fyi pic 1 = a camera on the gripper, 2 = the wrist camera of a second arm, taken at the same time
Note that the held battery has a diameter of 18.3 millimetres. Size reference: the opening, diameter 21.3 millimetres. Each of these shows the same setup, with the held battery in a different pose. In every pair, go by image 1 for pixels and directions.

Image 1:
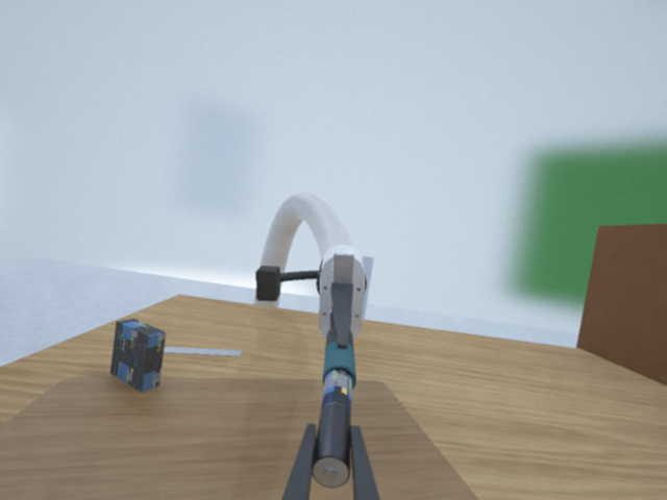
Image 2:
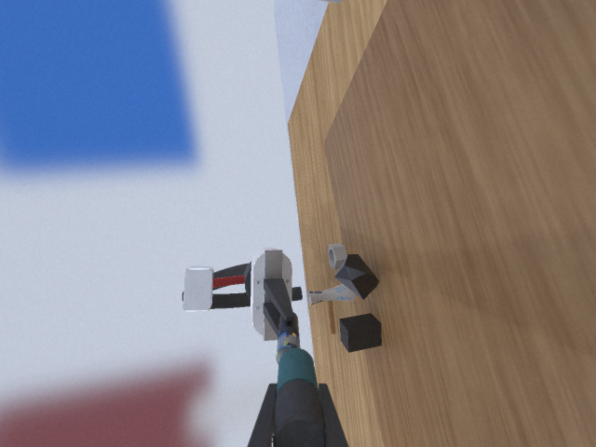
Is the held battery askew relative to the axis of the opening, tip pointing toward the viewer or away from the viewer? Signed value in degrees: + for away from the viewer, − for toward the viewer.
0
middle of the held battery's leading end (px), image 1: [338, 381]
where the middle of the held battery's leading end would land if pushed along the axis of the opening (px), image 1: [338, 373]
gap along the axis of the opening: 8.4 mm

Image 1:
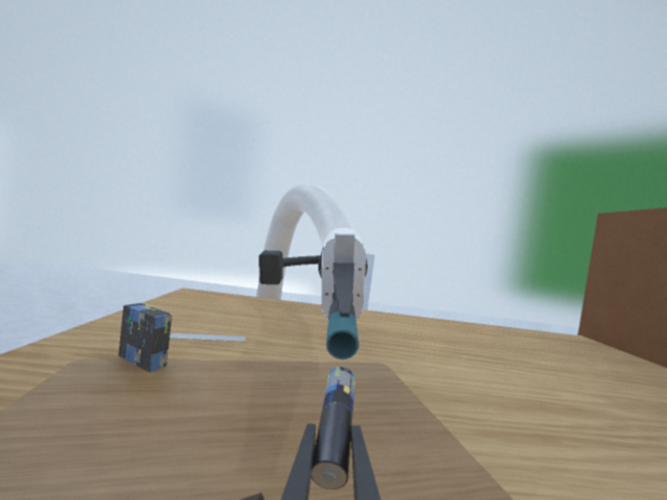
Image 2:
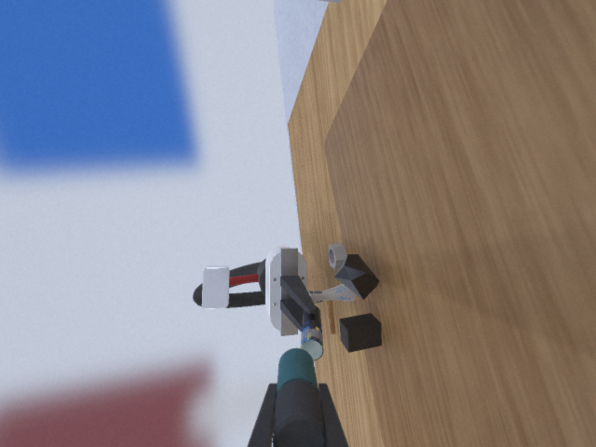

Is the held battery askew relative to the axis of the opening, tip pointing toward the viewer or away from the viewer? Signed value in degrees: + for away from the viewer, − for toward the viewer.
-5
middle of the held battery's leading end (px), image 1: [341, 377]
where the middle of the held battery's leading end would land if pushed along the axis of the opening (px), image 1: [341, 360]
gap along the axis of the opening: 20.3 mm

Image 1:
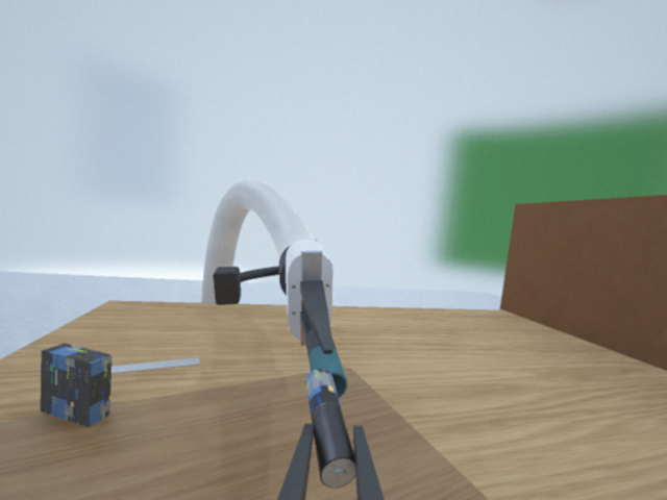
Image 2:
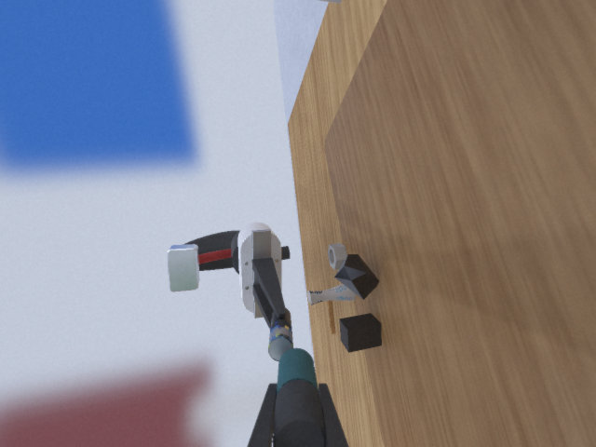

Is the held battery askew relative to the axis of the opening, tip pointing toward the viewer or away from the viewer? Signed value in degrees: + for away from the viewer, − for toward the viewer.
1
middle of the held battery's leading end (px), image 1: [319, 380]
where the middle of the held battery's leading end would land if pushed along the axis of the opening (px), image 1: [318, 375]
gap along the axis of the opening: 4.3 mm

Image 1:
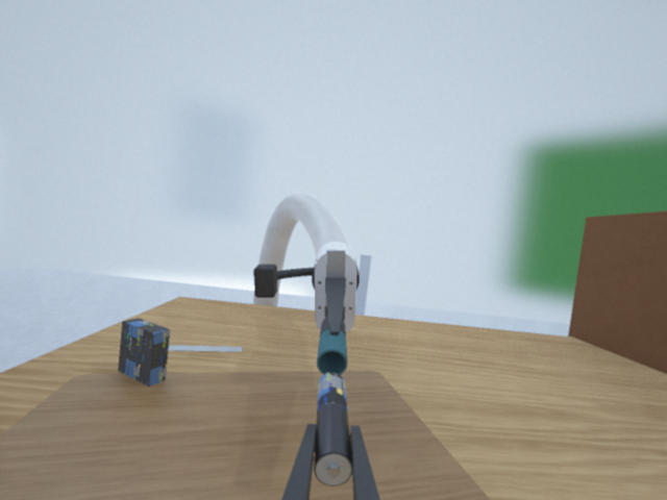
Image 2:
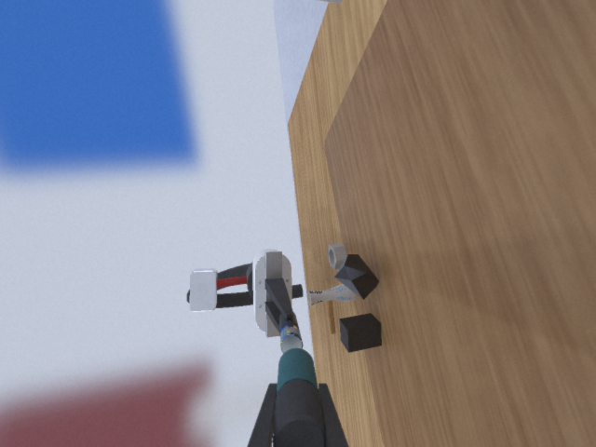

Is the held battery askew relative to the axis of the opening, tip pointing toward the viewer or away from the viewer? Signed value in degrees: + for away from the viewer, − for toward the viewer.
3
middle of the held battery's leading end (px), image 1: [331, 384]
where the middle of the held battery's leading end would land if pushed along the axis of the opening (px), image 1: [332, 360]
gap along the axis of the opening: 28.8 mm
